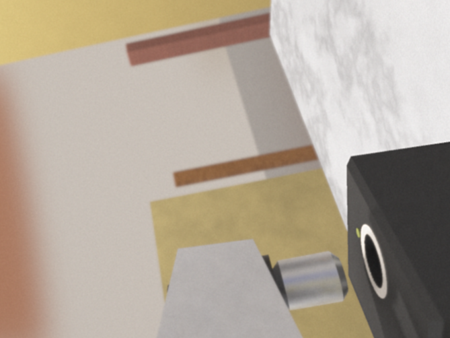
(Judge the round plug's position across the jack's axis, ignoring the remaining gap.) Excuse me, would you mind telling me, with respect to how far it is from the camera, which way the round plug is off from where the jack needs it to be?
Too far from the camera

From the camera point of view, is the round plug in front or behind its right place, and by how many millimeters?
Behind, 4.4 mm

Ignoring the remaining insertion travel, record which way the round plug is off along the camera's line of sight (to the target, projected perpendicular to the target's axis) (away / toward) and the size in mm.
Away, 4.4 mm

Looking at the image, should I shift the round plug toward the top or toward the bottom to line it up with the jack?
Shift it toward the top of the image.

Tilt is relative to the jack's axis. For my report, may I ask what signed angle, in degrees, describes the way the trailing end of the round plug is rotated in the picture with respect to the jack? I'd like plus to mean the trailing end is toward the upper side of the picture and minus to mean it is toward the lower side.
-3°

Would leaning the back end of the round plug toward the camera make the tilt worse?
No
